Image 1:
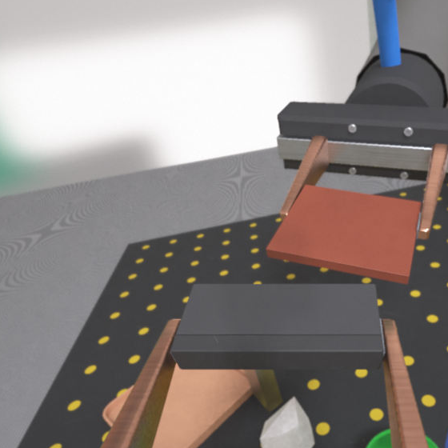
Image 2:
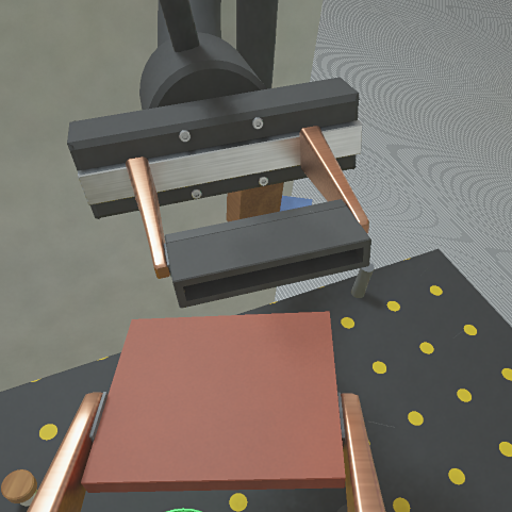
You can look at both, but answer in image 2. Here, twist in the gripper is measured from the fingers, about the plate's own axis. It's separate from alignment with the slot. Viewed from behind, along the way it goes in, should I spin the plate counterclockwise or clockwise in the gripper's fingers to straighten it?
clockwise

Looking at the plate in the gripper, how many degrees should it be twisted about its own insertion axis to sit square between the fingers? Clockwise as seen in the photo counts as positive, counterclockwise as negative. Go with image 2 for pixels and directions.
3.2°

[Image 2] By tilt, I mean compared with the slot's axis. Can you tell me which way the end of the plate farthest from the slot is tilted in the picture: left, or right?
Left

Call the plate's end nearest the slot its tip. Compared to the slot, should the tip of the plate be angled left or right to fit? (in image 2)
Left.

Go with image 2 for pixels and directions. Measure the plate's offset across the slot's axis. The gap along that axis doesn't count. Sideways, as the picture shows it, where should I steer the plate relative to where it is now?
Further right

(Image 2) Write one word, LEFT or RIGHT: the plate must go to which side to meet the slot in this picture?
RIGHT

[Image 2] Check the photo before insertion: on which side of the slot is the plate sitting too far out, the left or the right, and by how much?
The left, 19 mm
